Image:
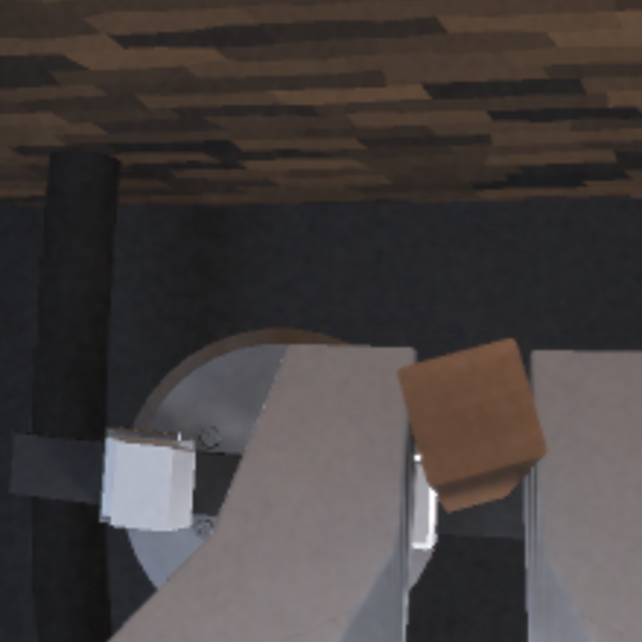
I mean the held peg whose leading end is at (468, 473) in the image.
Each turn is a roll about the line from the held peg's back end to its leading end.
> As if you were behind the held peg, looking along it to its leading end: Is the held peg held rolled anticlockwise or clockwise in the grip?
anticlockwise
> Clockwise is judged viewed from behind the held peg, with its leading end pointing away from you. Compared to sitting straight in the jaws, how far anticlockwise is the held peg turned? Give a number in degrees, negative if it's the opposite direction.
17
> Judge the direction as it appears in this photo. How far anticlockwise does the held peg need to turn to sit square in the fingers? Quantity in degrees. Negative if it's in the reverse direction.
-17
